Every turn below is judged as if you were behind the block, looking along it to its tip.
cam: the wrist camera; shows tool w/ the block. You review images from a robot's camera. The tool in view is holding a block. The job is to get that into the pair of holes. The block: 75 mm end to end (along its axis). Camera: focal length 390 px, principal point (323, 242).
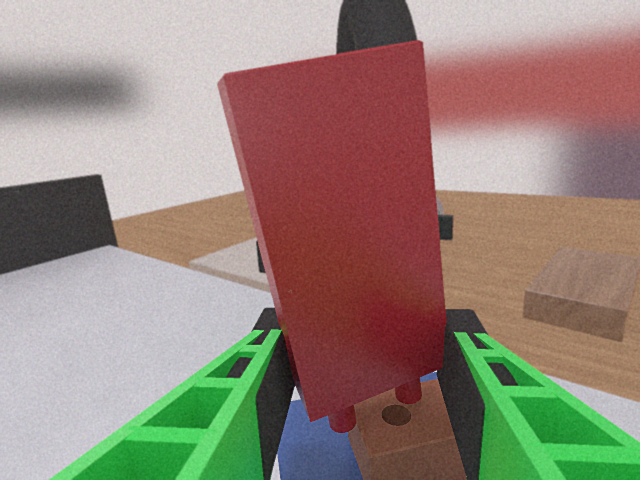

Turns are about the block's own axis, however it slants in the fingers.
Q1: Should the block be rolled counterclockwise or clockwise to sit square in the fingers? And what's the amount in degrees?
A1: 24° clockwise
